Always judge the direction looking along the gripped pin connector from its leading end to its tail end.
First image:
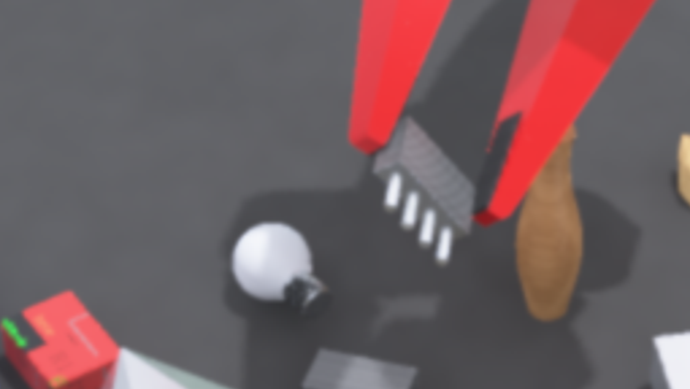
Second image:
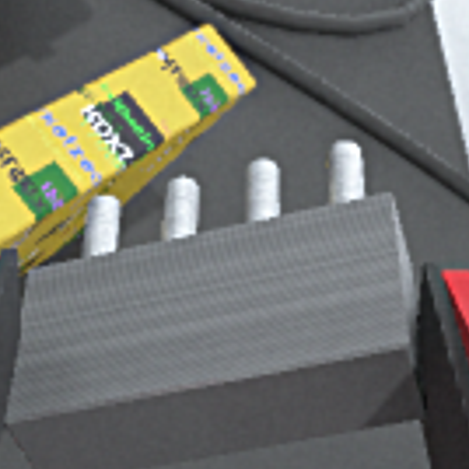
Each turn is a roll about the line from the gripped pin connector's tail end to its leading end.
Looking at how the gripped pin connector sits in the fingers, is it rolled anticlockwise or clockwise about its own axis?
Clockwise
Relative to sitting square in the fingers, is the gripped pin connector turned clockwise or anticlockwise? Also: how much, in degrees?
Clockwise, 18°
